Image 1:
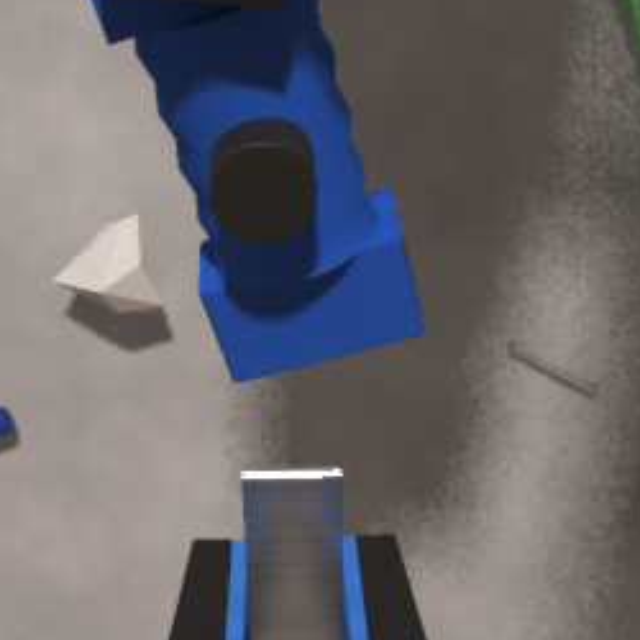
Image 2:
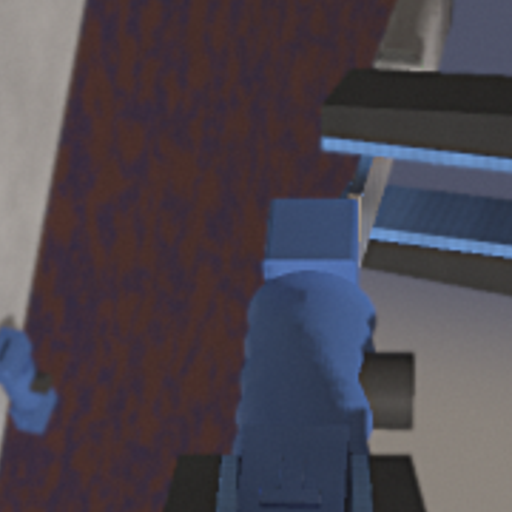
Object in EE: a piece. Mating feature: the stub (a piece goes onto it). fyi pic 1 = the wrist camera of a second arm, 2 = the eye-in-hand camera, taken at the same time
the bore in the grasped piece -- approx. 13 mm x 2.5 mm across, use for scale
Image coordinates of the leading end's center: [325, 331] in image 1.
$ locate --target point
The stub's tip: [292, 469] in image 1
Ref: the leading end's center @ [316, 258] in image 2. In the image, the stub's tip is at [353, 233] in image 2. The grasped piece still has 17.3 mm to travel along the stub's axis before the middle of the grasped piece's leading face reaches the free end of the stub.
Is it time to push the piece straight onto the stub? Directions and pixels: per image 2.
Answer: No. Tilt the piece's back end 10.5° left and 12.8° toward the camera, pivoting on its leading end. Shift the piece 4.1 mm right and 3.4 mm away from the camera. Then slide it straight on.

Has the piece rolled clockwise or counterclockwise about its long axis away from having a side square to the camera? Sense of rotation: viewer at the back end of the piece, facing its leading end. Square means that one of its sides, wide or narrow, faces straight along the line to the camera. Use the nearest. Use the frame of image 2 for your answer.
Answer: counterclockwise

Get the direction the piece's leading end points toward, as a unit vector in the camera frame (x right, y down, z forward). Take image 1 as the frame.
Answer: [0.29, 0.70, 0.66]

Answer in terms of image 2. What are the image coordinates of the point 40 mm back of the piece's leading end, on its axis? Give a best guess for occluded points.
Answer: [300, 472]

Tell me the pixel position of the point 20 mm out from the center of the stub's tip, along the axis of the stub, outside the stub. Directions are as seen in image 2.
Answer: [333, 295]

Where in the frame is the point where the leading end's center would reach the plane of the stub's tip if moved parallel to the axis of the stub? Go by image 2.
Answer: [335, 206]

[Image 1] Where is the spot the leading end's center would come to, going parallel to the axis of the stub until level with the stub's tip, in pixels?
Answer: [326, 455]

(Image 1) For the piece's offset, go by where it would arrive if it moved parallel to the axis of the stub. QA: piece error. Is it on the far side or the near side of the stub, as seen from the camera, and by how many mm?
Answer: Far side, 3.0 mm

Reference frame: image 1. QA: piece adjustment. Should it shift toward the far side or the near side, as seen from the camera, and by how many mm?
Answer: Near side, 3.0 mm

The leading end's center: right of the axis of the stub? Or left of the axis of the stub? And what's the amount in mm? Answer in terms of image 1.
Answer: right, 4.4 mm

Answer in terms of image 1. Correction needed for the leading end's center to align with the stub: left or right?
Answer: left
